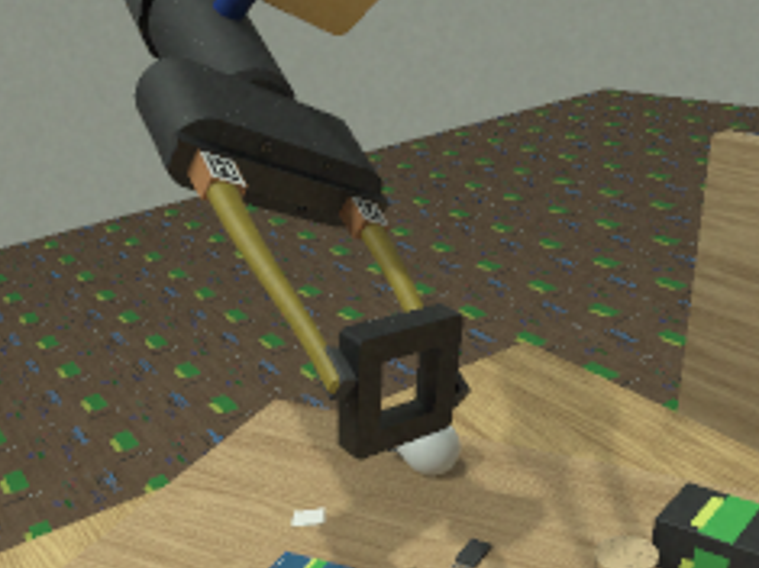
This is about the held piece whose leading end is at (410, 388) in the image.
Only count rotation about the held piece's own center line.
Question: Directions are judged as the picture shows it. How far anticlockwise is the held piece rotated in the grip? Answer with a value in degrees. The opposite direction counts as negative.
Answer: 19
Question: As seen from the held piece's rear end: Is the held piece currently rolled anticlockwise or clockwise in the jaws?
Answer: Clockwise
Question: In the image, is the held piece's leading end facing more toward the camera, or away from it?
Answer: Toward
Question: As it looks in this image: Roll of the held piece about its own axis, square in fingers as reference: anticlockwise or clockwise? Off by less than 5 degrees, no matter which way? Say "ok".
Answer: Anticlockwise
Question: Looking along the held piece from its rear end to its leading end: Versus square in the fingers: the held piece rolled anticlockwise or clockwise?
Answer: Clockwise
